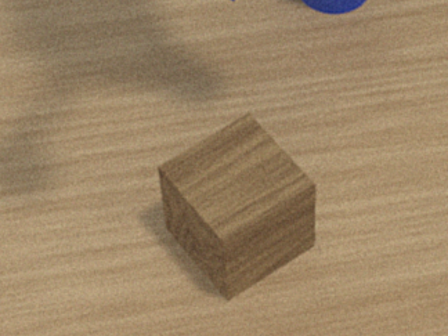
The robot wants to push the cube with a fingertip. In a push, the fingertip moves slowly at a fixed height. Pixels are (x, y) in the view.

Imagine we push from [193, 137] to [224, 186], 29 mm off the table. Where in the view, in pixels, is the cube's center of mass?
[238, 207]

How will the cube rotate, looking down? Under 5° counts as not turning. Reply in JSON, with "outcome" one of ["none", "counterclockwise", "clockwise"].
{"outcome": "none"}
